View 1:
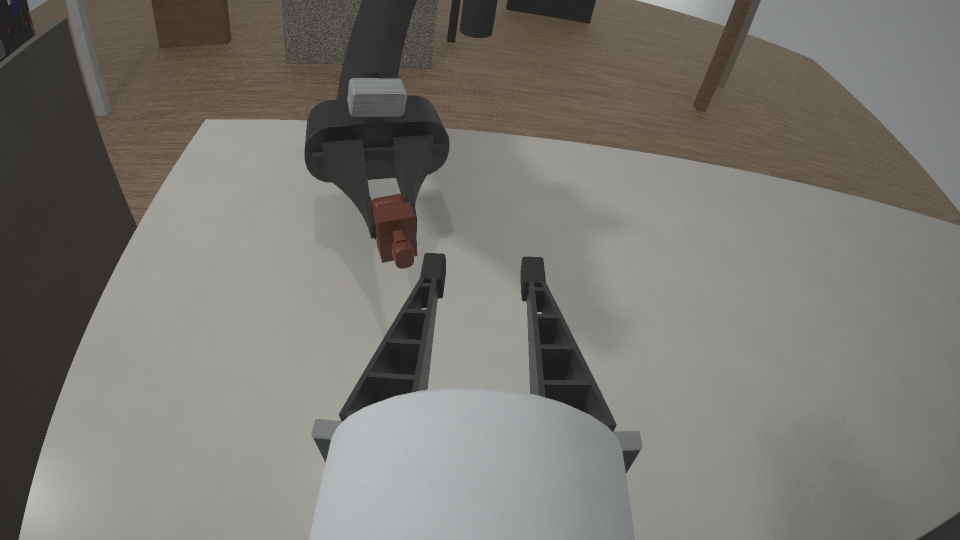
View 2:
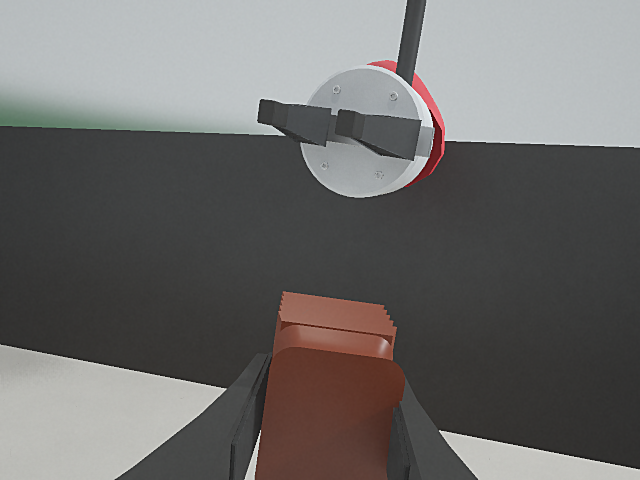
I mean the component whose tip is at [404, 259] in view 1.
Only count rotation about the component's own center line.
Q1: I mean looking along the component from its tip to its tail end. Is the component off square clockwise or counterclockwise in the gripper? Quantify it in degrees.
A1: 3 degrees counterclockwise
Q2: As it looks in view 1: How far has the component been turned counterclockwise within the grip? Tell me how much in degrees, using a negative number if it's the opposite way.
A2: 3
